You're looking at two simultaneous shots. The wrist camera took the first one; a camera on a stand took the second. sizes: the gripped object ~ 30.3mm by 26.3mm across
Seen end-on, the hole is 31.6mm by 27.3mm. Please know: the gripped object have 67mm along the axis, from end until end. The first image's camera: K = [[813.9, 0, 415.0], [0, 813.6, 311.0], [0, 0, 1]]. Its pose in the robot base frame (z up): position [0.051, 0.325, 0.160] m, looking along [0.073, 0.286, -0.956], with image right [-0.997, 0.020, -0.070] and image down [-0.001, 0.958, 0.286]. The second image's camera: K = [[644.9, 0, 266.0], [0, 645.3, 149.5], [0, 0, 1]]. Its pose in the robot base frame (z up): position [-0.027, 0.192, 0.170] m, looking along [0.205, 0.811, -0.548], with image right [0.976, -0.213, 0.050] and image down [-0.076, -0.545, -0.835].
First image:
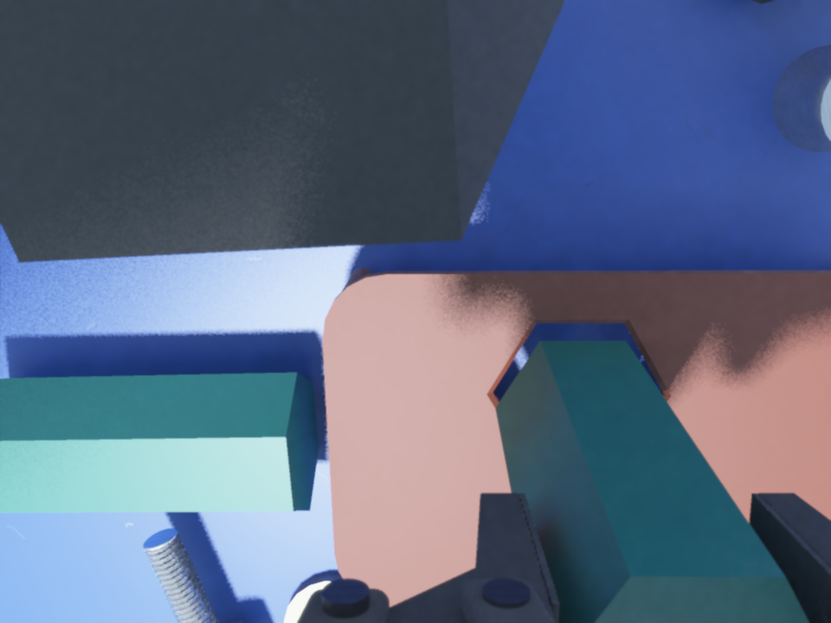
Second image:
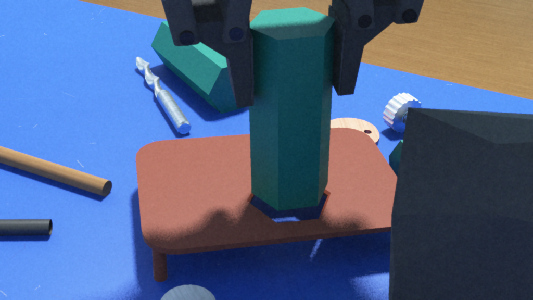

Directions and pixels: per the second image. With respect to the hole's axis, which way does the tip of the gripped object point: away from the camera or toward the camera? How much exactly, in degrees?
0°
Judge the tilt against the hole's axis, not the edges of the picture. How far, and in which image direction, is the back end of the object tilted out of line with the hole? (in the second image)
4° to the left
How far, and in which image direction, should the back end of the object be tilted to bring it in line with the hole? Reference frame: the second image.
4° to the right
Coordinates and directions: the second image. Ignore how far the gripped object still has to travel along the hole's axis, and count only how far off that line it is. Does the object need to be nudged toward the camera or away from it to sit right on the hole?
Toward it
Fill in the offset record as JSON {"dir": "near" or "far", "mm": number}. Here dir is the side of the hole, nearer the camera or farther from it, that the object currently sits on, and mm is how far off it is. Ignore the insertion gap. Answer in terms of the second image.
{"dir": "far", "mm": 1.2}
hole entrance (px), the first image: (578, 395)
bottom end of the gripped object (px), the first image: (578, 408)
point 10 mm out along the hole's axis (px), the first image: (585, 417)
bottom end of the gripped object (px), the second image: (289, 187)
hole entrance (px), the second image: (289, 196)
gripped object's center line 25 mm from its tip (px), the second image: (290, 132)
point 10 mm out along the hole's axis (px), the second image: (291, 175)
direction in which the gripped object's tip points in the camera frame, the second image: [0.01, 0.84, 0.54]
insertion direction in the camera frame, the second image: [-0.05, 0.83, 0.55]
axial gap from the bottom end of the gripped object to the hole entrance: 3.4 mm
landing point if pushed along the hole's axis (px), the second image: (289, 194)
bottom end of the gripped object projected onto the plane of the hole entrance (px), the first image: (576, 401)
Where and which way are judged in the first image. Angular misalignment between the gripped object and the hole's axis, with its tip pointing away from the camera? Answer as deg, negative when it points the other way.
-2
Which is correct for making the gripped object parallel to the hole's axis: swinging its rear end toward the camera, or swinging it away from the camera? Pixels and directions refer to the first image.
toward
